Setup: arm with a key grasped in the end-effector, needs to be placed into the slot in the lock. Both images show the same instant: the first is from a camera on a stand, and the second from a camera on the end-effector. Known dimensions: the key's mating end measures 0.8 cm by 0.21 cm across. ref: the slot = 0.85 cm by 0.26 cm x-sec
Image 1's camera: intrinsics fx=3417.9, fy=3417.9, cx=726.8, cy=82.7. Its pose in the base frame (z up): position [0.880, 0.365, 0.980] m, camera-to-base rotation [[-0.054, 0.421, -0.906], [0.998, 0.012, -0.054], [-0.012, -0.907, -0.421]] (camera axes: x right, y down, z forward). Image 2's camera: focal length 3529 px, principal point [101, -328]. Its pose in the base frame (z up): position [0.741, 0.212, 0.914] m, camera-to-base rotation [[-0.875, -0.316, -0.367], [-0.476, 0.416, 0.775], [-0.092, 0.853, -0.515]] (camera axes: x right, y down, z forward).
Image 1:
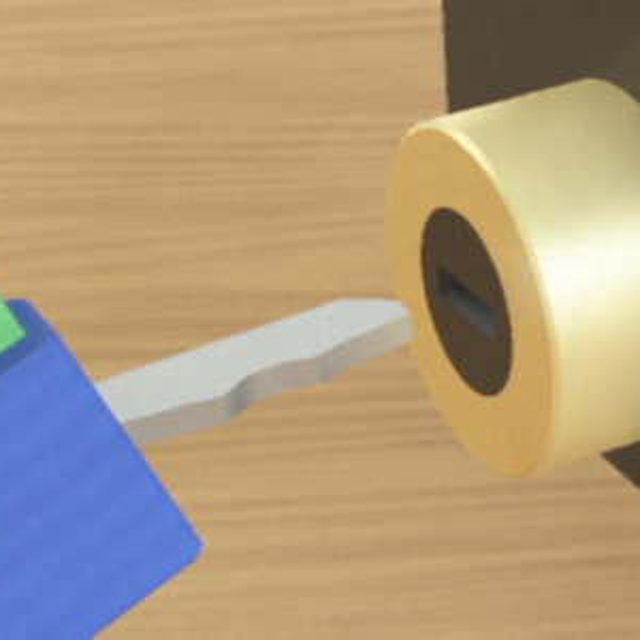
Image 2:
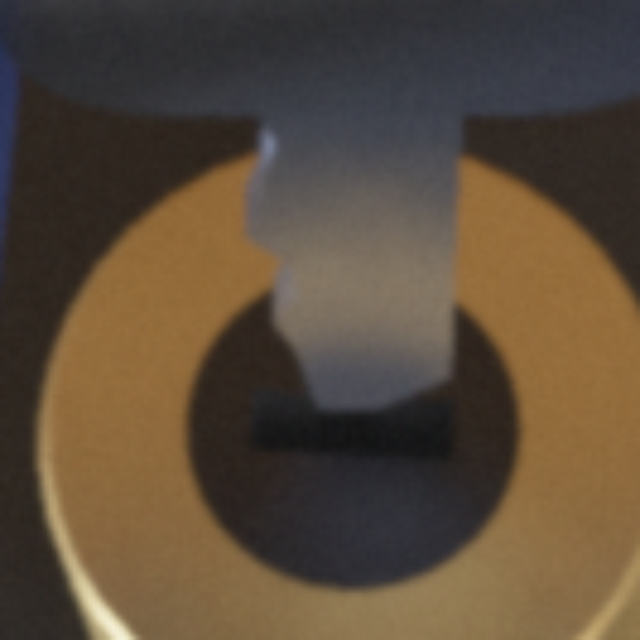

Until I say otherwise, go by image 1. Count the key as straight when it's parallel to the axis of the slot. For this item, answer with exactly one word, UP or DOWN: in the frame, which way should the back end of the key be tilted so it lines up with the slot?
UP
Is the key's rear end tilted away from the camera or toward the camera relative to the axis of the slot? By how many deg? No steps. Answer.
Away, 4.2°
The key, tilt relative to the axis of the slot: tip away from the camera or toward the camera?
Toward
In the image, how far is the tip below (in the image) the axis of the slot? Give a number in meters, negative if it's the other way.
0.000
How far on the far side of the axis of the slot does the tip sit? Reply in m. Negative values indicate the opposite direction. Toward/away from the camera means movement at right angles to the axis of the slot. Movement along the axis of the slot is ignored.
0.000
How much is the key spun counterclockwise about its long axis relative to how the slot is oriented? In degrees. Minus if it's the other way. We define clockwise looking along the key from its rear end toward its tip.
+3.8
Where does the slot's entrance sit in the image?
[465, 302]
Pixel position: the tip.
[405, 319]
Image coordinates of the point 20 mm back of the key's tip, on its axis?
[138, 411]
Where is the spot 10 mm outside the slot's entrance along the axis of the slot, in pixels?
[338, 339]
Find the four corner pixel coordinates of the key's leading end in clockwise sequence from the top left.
[396, 300], [410, 312], [414, 339], [400, 327]
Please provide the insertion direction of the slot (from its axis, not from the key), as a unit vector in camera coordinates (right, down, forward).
[0.85, -0.23, 0.47]
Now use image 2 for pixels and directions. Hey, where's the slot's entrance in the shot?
[352, 425]
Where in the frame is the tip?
[348, 383]
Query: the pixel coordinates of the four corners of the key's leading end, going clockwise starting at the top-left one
[318, 359], [378, 359], [378, 408], [319, 408]
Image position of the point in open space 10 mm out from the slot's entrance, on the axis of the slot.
[340, 338]
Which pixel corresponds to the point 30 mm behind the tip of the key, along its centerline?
[345, 7]
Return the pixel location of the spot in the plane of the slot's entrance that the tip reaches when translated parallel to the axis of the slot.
[354, 424]
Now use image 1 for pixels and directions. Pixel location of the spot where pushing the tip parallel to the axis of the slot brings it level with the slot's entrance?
[465, 302]
